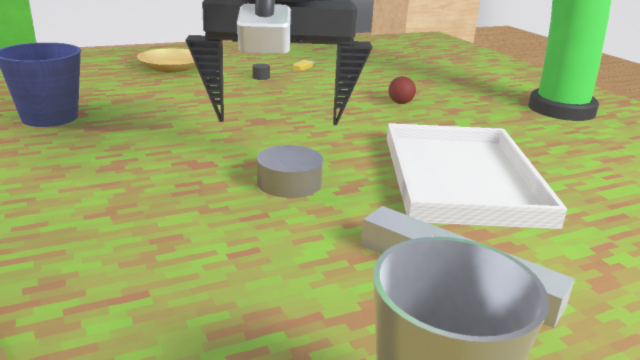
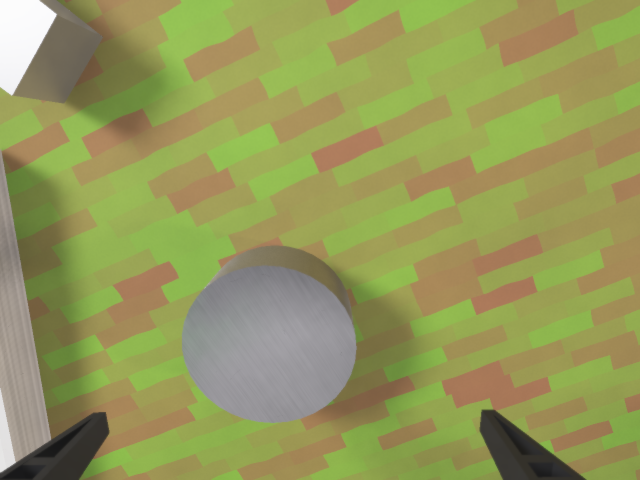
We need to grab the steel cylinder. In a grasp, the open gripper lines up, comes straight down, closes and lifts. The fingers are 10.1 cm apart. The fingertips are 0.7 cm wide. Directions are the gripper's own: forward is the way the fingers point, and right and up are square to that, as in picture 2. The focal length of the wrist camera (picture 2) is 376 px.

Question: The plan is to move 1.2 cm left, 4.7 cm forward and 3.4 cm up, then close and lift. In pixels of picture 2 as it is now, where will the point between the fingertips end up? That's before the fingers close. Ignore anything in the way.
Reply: (268, 251)

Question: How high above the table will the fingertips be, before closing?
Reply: 1.4 cm

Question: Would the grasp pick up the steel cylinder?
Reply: No.
